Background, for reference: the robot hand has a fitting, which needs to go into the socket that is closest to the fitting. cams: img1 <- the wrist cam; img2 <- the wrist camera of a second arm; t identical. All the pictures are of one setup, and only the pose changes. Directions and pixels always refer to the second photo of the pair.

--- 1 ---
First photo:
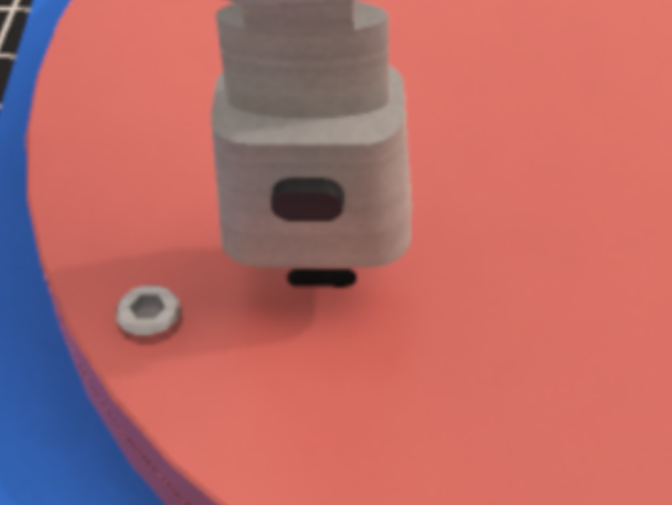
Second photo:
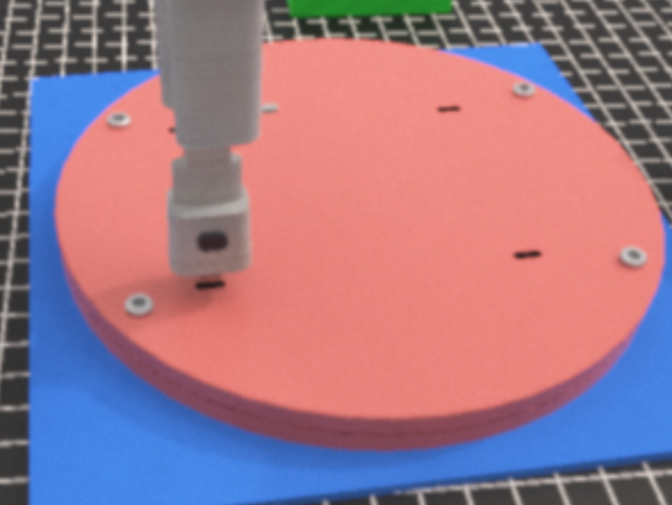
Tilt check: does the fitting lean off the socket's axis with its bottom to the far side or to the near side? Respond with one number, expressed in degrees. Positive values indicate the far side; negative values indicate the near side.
0
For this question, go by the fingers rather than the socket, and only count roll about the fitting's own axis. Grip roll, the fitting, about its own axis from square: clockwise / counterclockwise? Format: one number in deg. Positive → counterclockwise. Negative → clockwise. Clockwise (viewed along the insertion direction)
-6
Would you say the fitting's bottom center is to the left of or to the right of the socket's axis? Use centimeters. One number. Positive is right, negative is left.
0.0
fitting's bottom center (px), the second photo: [210, 276]
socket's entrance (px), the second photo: [210, 284]
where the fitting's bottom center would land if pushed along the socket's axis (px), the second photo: [210, 285]

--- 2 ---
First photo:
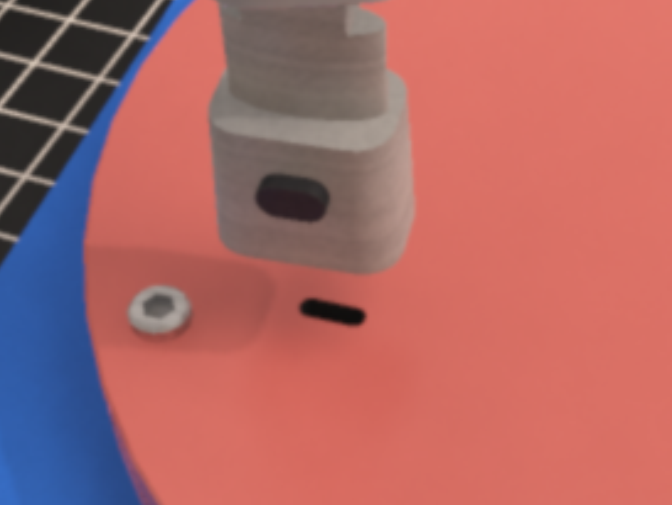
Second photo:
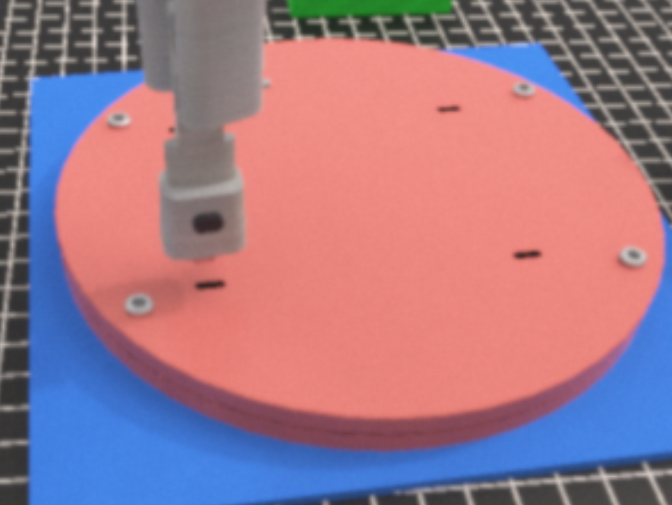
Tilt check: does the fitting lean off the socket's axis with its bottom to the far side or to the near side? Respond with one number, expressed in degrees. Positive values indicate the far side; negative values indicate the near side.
0
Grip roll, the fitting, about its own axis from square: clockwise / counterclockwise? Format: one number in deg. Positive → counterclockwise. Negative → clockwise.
-17
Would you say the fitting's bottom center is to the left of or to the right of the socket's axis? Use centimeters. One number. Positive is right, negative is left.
-0.1
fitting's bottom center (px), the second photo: [203, 260]
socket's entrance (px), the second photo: [210, 284]
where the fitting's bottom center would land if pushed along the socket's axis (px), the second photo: [204, 283]
